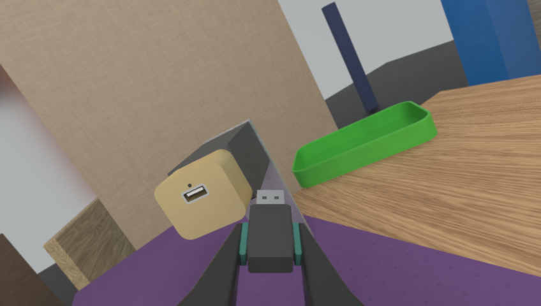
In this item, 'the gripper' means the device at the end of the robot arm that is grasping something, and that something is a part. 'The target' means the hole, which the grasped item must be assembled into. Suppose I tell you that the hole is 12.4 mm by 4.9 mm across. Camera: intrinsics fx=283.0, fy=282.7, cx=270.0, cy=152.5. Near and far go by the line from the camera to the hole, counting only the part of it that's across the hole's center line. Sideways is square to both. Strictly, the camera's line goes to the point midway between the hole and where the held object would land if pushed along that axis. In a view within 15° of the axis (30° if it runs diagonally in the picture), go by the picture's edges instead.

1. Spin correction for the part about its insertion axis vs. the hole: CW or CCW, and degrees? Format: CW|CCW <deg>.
CCW 28.5
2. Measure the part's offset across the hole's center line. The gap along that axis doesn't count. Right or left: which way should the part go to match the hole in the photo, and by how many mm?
Left, 31.5 mm
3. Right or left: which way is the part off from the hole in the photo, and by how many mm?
Right, 31.5 mm
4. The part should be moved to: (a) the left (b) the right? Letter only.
a
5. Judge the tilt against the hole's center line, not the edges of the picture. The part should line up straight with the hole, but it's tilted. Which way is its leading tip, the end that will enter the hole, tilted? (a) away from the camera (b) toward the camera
b
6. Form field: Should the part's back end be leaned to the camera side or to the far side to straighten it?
The back end should be leaned 8.6° to the camera side.
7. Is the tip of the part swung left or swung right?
It's swung left.
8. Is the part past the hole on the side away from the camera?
No
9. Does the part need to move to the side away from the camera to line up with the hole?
Yes
